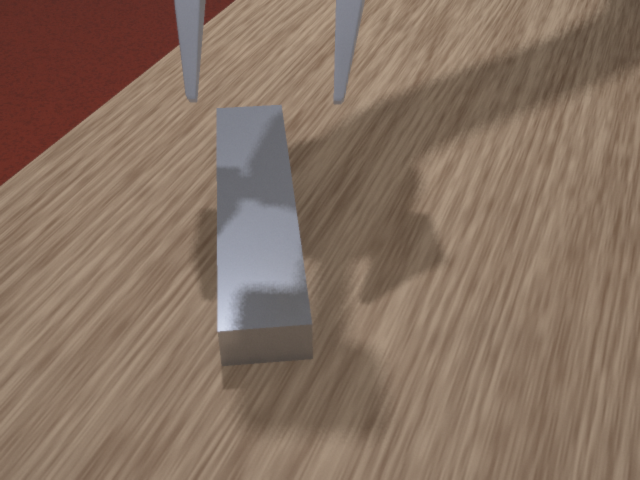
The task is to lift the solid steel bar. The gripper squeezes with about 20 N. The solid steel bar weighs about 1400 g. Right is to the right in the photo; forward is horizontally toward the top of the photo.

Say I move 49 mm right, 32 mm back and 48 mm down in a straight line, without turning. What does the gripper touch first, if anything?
Nothing
